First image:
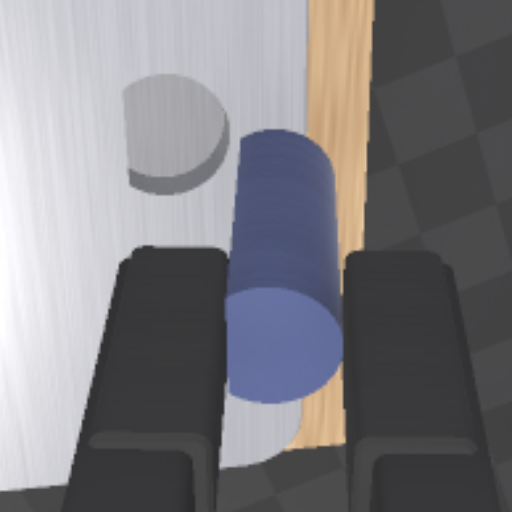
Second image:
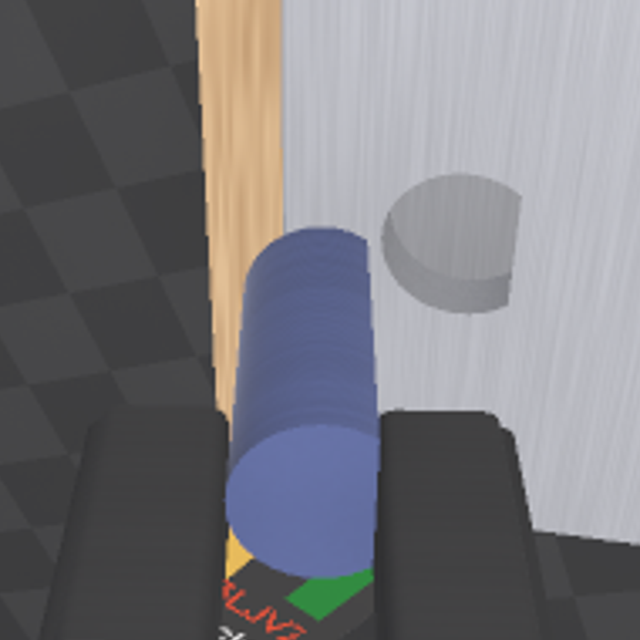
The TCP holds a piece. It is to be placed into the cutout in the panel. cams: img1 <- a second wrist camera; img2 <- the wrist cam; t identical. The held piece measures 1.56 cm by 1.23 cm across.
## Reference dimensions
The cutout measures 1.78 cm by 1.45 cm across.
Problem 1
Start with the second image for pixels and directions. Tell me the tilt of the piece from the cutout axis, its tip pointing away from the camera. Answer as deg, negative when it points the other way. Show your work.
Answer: If it were straight, the piece would be seen about 37° from end-on
It's seen about 29° from end-on
Its tail end leans 37 - 29 = 8° towards the camera, so its tip points away from the camera
So: +8

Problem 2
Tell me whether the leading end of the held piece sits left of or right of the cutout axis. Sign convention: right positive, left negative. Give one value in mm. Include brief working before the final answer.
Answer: Tip at (320, 297), cutout at (463, 246)
Gap along the axis ≈ 14.4 mm
Pushed straight in, it lands at (344, 219)
Its miss has a component of 121.2 px left
Scale that way ≈ 9.26 px/mm
Offset = 121.2 / 9.26 = 13.1 mm
So: -13.1

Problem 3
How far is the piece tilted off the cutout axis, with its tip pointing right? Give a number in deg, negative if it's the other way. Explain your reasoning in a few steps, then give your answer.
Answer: Tip at (320, 297)
30 mm back along its center line: (321, 473)
If it were straight, that would be at (257, 501)
The difference has a component of 56.2 px right
At about 11.85 px/mm, that's 56.2 / 11.85 = 4.7 mm
Its tail end leans asin(4.7 / 30) = 9° that way, so its tip points left
So: -9
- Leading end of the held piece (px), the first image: (275, 182)
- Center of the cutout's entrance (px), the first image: (166, 136)
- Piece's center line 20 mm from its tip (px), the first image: (272, 270)
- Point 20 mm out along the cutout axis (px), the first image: (178, 194)
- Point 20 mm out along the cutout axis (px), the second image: (440, 360)
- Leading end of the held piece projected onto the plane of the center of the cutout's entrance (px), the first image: (258, 142)

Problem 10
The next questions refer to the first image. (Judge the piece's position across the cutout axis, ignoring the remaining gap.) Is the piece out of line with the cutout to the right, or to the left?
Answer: right

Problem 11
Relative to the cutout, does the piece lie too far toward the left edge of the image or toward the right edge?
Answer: It lies too far toward the right edge.
